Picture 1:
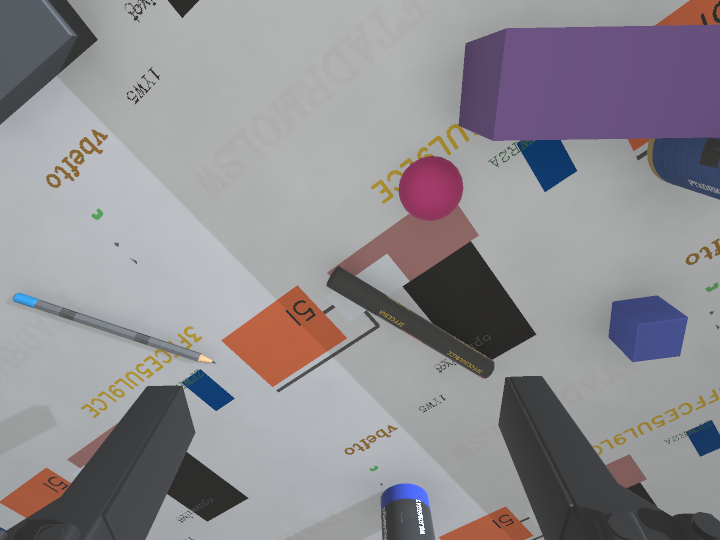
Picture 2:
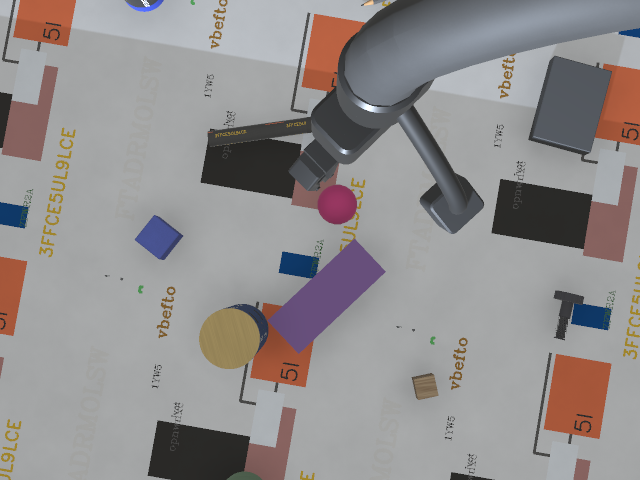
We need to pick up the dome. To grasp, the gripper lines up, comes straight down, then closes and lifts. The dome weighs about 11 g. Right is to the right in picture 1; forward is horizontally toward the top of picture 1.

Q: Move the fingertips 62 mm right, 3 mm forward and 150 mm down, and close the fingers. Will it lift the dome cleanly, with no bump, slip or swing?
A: No

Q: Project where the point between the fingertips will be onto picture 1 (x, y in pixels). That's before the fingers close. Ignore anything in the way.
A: (452, 227)

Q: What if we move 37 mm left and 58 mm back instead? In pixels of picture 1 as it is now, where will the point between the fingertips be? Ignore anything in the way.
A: (241, 532)

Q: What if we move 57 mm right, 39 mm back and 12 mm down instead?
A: (507, 464)

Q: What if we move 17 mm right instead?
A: (401, 405)

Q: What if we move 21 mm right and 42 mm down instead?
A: (402, 326)

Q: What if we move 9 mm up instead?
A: (343, 431)

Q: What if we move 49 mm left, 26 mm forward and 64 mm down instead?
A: (228, 242)

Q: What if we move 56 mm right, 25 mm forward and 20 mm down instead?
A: (527, 297)

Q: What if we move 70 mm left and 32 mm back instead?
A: (131, 481)
